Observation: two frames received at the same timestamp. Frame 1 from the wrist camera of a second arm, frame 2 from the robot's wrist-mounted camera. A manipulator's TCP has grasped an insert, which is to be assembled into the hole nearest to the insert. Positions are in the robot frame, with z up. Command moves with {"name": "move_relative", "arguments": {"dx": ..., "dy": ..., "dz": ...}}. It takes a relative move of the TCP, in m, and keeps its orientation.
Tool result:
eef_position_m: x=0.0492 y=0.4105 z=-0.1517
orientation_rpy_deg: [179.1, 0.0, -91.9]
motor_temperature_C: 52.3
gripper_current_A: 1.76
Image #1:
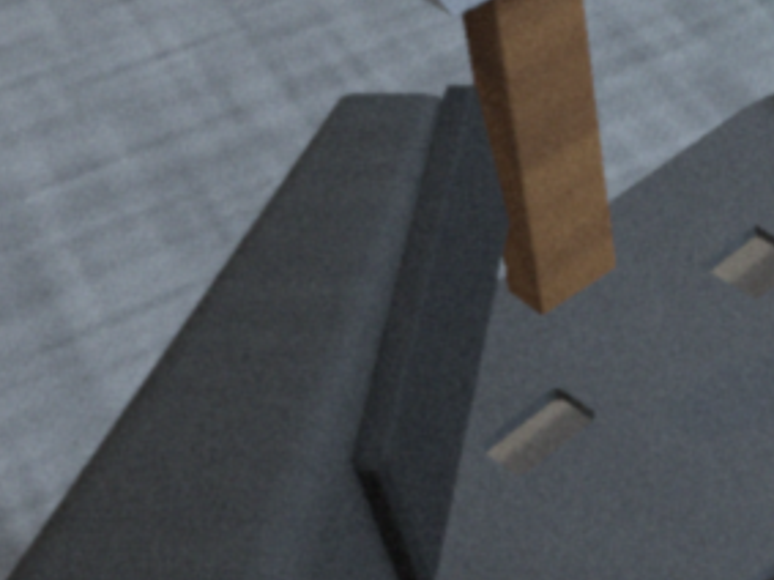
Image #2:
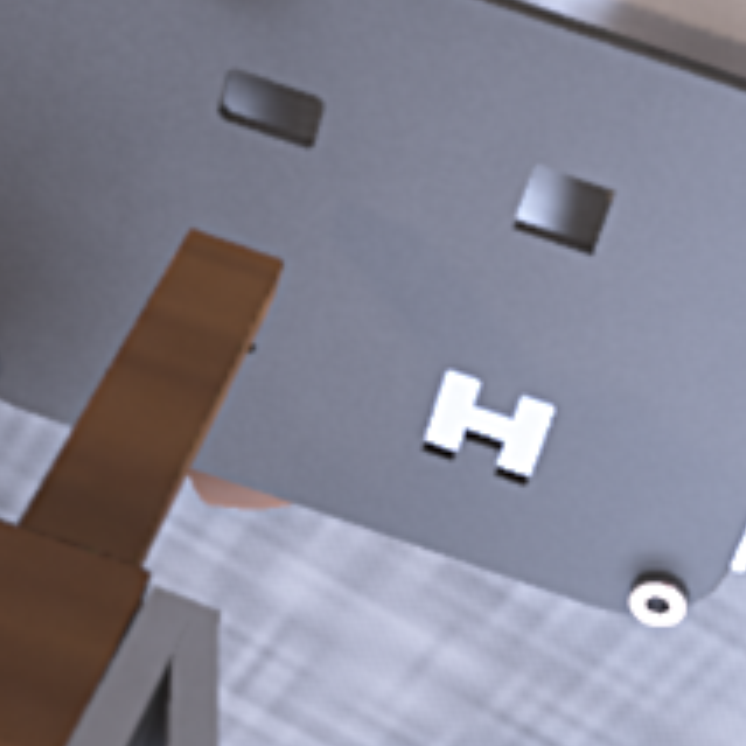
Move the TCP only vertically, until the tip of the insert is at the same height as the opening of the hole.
{"name": "move_relative", "arguments": {"dx": 0.0000, "dy": 0.0000, "dz": -0.0170}}
